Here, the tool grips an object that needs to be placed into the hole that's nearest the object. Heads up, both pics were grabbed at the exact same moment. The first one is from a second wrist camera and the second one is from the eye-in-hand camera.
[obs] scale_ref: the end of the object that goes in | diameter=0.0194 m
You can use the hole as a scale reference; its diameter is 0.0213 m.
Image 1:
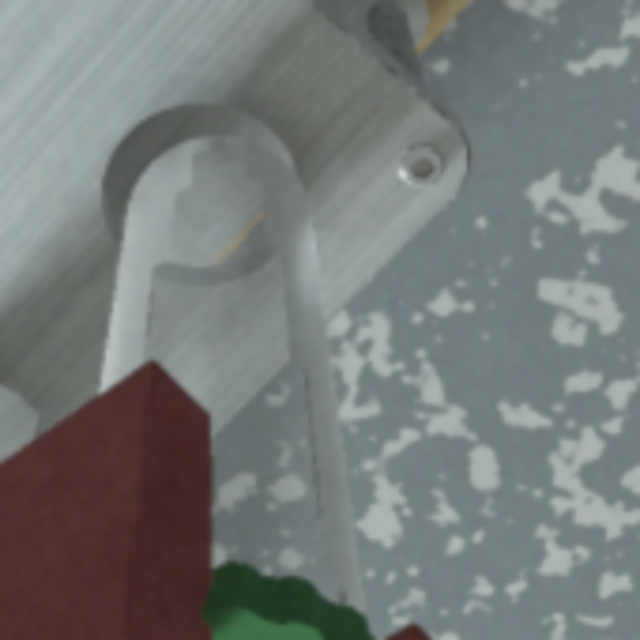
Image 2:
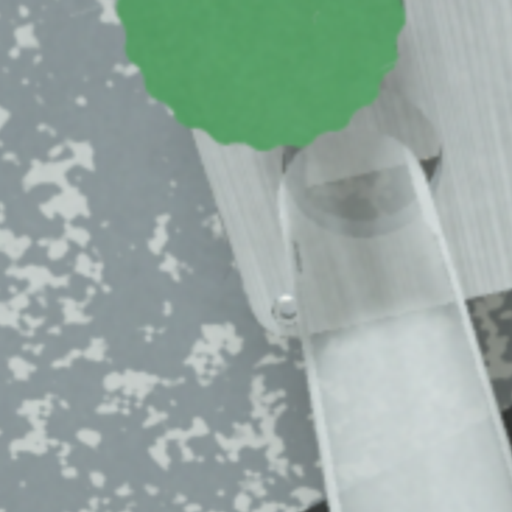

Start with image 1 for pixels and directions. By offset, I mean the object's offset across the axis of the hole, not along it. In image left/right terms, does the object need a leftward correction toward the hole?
Yes
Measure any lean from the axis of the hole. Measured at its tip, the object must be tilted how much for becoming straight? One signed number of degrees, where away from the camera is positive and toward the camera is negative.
-6.6°
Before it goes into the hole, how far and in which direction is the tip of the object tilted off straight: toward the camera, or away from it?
6.6° away from the camera
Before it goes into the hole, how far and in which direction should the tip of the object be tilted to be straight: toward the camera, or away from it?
6.6° toward the camera
